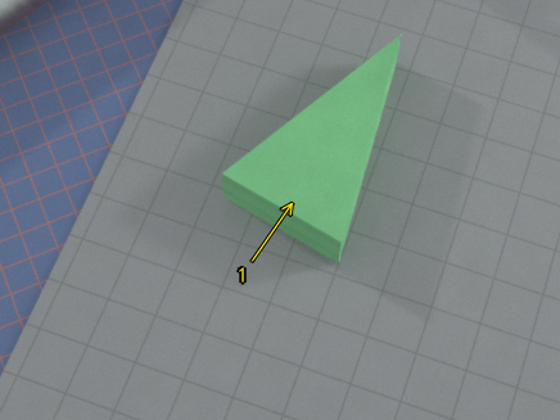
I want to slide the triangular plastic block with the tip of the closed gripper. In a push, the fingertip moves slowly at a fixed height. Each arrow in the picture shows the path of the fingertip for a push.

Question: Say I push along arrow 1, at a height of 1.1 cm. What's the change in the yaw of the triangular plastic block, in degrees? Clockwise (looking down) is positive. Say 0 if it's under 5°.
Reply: 0
